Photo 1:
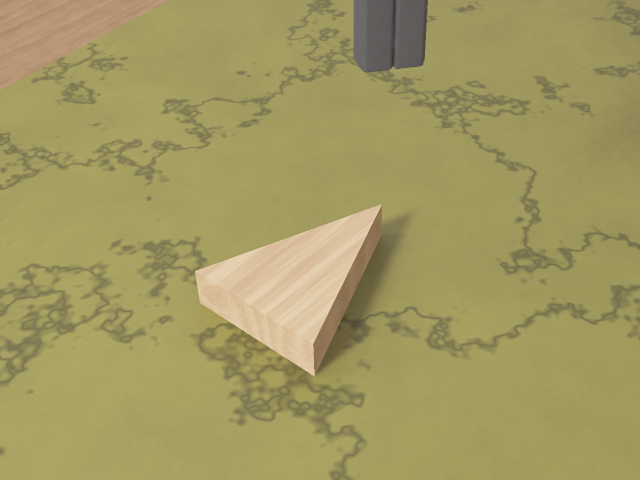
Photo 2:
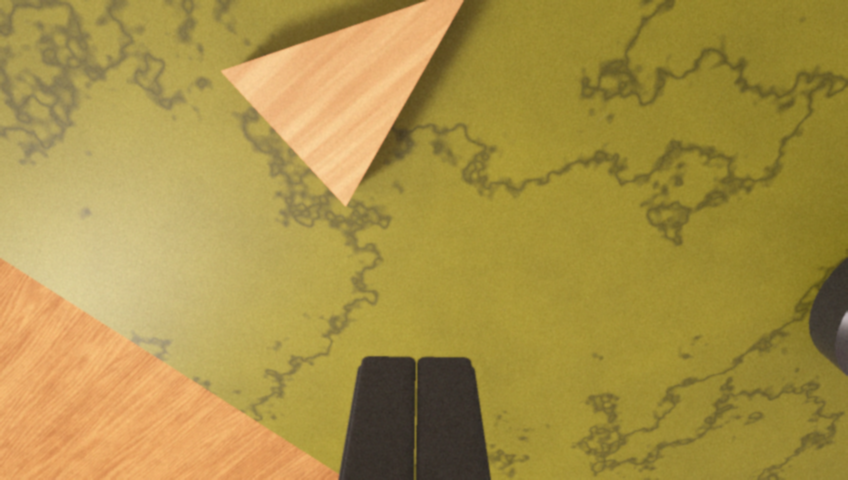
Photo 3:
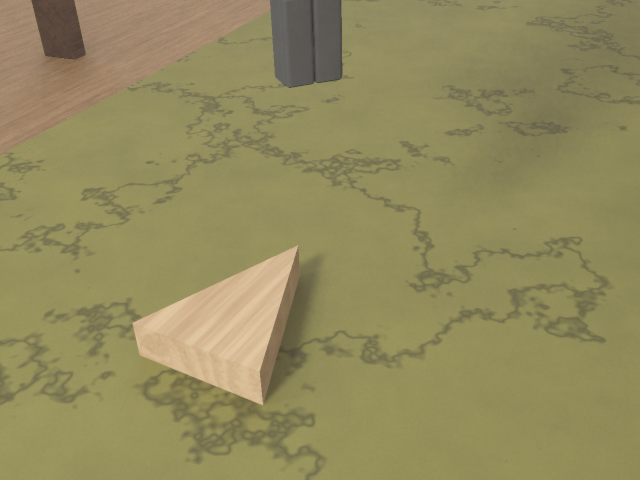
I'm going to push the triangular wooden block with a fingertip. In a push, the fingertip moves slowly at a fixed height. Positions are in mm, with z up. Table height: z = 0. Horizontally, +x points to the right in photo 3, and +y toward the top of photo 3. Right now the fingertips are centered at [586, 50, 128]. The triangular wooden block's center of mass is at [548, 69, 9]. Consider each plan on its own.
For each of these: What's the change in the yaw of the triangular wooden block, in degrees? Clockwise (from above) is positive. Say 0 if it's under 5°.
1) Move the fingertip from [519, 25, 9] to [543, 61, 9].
0
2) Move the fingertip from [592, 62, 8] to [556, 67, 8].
0
